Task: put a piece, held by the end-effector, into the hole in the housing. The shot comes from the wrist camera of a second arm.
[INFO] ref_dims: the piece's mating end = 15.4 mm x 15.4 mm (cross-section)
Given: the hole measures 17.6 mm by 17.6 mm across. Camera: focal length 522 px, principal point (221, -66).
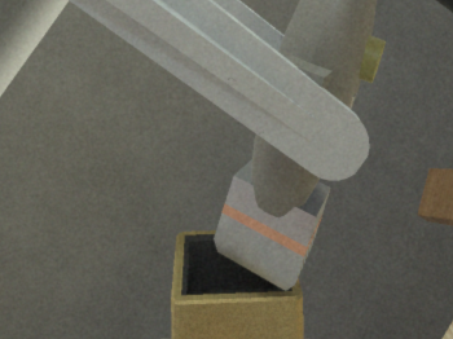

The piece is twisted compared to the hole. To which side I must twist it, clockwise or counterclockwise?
Counterclockwise

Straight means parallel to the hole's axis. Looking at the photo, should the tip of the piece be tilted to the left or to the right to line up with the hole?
To the right.

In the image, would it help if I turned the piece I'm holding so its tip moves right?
Yes

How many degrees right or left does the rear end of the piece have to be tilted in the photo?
19° left.

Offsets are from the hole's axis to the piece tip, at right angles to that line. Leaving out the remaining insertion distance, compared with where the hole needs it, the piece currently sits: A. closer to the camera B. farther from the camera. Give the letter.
A

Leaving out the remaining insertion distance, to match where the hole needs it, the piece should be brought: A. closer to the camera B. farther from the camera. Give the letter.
B

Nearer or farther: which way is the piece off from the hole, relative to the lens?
Nearer

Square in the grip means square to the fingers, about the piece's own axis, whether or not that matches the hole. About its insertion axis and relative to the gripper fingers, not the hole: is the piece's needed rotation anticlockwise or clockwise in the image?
anticlockwise

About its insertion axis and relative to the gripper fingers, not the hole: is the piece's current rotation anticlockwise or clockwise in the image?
clockwise

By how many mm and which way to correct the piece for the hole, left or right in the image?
5.3 mm left
